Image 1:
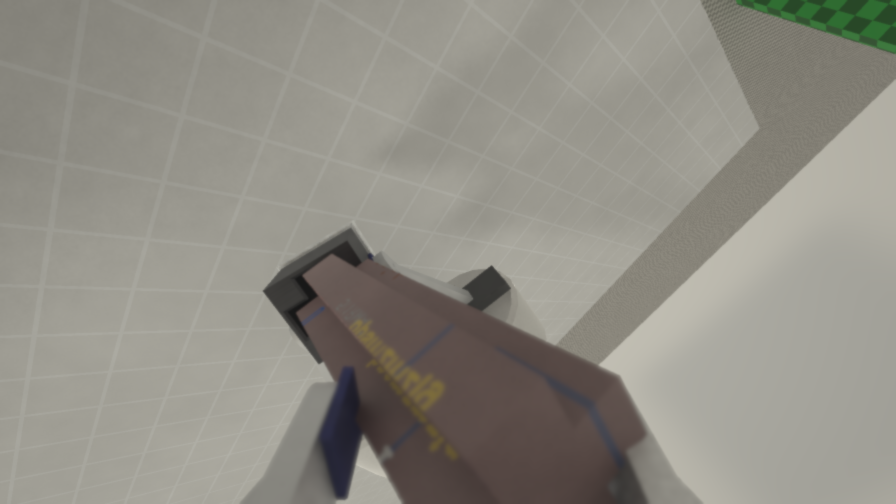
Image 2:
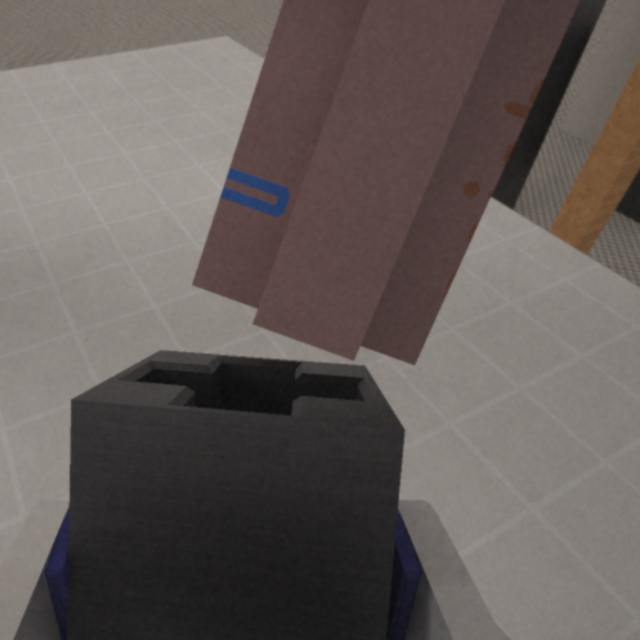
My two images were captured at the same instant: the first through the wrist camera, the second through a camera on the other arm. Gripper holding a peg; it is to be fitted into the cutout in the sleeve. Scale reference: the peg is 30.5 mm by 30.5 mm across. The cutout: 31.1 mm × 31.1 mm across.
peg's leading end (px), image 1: (343, 297)
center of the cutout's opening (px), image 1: (332, 304)
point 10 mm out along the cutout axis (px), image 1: (330, 313)
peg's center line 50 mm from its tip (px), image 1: (392, 342)
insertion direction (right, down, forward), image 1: [-0.19, -0.20, 0.96]
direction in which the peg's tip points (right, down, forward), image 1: [-0.47, -0.12, 0.87]
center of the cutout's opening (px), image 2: (249, 378)
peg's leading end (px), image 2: (301, 315)
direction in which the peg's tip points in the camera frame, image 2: [-0.32, 0.92, 0.24]
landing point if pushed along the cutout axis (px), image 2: (297, 379)
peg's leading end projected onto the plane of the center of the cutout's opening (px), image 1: (344, 290)

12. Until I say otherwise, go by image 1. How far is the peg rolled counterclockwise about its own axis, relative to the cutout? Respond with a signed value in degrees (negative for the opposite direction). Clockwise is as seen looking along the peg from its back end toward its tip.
2.2

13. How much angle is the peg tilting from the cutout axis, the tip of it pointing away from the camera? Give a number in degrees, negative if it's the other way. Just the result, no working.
8.1

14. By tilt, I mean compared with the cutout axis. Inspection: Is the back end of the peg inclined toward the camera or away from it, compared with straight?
The back end is inclined 8.1° toward the camera.

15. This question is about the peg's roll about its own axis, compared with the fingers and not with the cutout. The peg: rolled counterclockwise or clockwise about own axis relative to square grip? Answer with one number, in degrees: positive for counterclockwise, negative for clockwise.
31.7

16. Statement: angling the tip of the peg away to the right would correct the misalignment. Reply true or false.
true

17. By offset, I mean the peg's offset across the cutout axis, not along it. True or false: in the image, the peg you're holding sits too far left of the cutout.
False

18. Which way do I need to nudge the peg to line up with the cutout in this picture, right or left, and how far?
Left, 3.2 mm

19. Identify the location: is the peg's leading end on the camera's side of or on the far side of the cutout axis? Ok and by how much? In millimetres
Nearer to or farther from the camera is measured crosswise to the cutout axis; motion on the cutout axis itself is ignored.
camera's side, 6.3 mm

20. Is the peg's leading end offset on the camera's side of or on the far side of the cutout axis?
camera's side

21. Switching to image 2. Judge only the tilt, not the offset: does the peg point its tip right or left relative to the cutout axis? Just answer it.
left

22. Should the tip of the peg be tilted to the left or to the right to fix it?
The tip should be tilted to the right.
